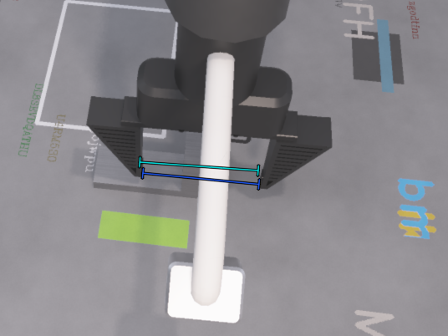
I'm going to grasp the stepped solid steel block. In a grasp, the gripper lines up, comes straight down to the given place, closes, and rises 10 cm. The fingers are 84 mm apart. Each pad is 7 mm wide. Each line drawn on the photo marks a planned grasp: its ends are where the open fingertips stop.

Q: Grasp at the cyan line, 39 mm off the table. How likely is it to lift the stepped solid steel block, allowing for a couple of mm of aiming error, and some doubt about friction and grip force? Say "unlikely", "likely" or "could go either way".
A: likely
